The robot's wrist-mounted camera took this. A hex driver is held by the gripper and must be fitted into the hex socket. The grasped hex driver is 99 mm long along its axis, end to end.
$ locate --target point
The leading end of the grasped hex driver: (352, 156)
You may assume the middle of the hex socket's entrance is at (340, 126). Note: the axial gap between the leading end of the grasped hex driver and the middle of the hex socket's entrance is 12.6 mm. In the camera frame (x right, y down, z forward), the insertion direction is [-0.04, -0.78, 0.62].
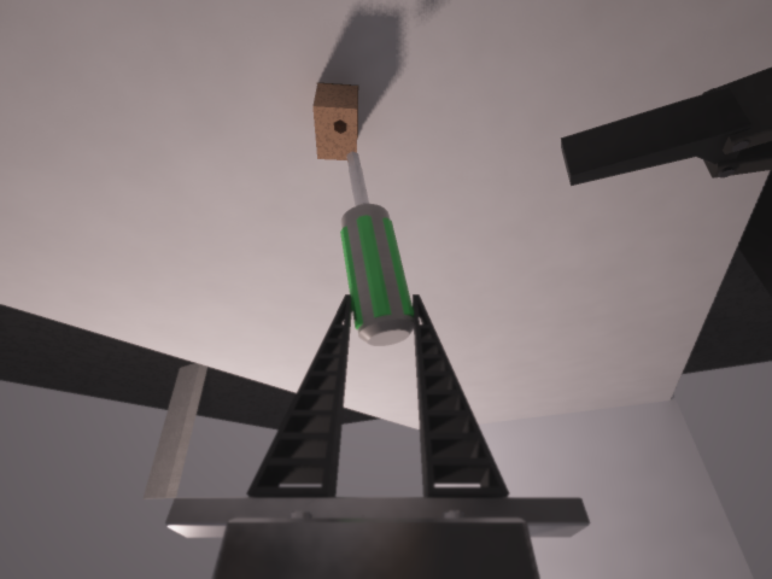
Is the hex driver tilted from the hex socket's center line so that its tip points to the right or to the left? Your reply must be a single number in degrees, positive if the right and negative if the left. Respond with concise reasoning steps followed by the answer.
Tip at (352, 156)
50 mm back along its center line: (368, 235)
If it were straight, that would be at (349, 221)
The difference has a component of 20.3 px to the right
At about 2.32 px/mm, that's 20.3 / 2.32 = 8.8 mm
Its tail end leans asin(8.8 / 50) = 10° that way, so its tip points to the left
=> -10
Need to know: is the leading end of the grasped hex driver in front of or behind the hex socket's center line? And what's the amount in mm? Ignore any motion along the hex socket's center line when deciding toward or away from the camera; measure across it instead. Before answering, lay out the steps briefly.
Tip at (352, 156), hex socket at (340, 126)
Gap along the axis ≈ 12.6 mm
Pushed straight in, it lands at (353, 142)
Its miss has a component of 14.4 px away from the viewer
Scale that way ≈ 1.83 px/mm
Offset = 14.4 / 1.83 = 7.9 mm
=> 7.9 mm behind
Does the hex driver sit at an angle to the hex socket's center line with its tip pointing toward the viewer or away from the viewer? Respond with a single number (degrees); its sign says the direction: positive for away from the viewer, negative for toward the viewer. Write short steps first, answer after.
Tip at (352, 156)
50 mm back along its center line: (368, 235)
If it were straight, that would be at (349, 221)
The difference has a component of 14.0 px away from the viewer
At about 1.74 px/mm, that's 14.0 / 1.74 = 8.0 mm
Its tail end leans asin(8.0 / 50) = 9° that way, so its tip points toward the viewer
=> -9
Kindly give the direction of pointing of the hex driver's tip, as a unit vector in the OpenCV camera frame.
[-0.18, -0.87, 0.45]
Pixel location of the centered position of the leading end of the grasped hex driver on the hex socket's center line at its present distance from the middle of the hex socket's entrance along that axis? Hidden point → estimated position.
(339, 139)
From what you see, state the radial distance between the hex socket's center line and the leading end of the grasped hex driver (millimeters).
10.6
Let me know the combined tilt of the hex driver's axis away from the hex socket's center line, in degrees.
14
